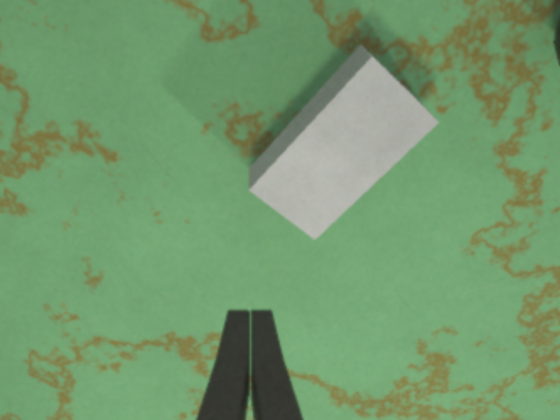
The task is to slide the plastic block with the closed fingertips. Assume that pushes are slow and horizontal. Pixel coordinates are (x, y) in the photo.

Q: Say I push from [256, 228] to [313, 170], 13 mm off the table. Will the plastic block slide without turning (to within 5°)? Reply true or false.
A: true
